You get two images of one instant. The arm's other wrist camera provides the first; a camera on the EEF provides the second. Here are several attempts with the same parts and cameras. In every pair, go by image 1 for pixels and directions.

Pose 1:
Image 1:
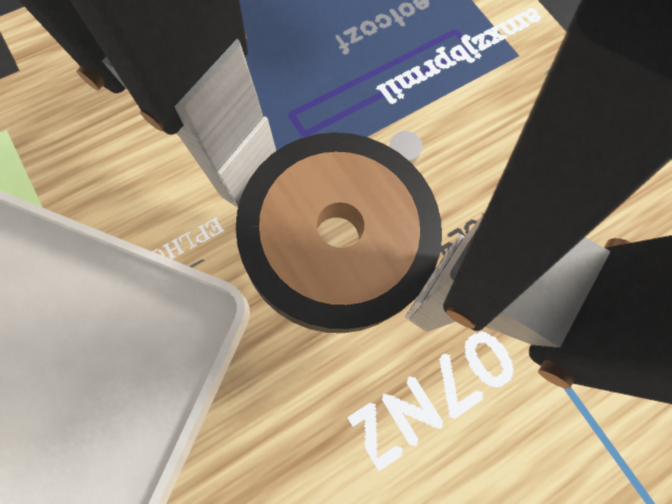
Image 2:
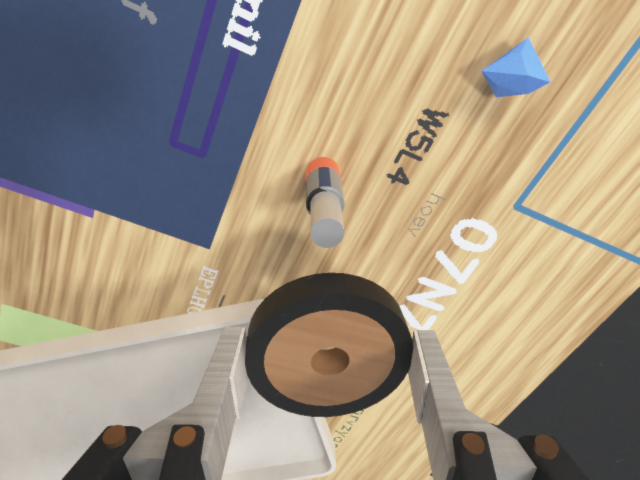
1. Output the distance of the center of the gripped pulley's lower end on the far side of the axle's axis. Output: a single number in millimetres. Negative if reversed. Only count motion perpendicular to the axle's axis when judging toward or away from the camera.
-32.8

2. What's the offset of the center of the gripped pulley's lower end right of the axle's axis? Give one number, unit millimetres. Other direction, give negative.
-11.4

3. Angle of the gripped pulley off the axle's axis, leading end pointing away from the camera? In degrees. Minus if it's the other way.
0.2
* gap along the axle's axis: 2.8 mm

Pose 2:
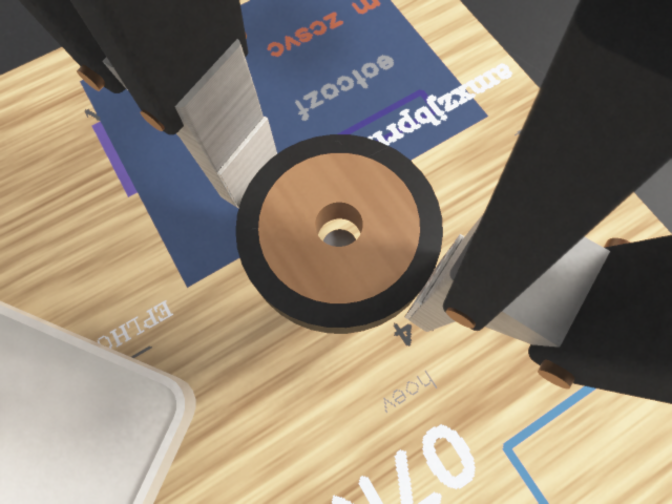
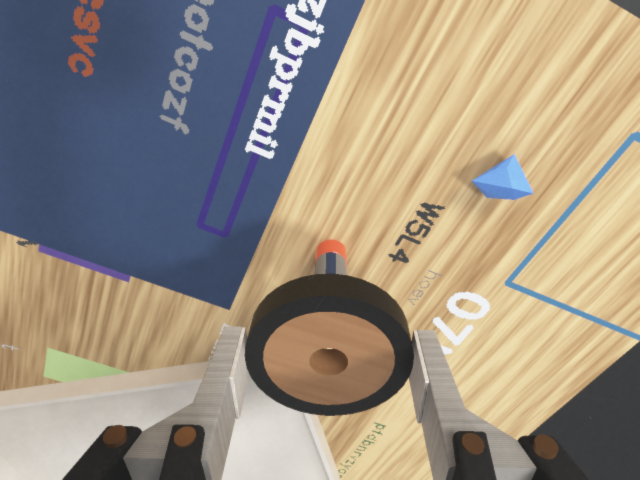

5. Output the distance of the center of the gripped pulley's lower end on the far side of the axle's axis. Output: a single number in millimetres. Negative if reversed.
0.4

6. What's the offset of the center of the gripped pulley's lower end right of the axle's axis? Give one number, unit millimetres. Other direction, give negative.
-0.1

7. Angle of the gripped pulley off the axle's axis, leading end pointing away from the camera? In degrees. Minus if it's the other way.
-0.2
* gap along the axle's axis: 3.9 mm
